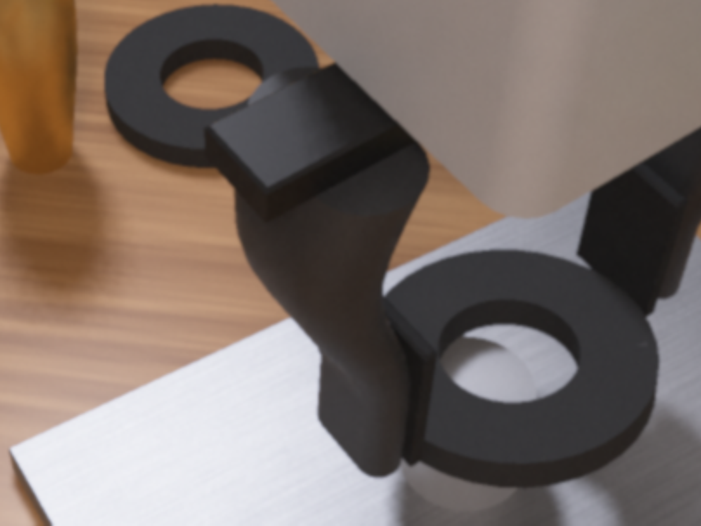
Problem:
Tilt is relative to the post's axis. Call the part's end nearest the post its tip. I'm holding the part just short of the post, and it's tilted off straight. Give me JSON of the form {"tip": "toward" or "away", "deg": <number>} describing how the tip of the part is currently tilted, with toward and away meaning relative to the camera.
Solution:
{"tip": "toward", "deg": 5}
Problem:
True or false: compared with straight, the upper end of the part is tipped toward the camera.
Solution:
False
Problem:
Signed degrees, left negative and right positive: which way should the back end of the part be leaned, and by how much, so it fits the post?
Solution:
+4°
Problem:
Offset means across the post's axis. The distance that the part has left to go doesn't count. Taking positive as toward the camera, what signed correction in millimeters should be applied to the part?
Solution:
+1.8 mm
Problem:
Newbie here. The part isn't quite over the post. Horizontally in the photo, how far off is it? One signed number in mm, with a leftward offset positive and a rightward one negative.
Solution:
-5.9 mm
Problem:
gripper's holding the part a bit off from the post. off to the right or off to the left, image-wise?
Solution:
to the right
